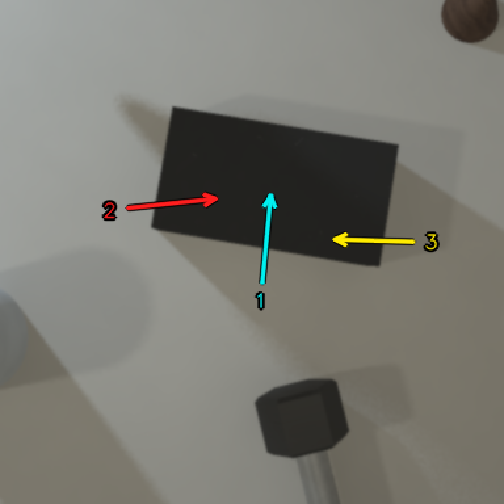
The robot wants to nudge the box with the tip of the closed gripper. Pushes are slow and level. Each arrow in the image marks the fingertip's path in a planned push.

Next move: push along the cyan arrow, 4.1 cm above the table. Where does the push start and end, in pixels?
From [262, 282] to [270, 195]

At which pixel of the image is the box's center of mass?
[273, 189]

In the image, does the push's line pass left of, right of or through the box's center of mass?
Through it

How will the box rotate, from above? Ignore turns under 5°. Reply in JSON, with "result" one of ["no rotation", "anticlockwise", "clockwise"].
{"result": "no rotation"}
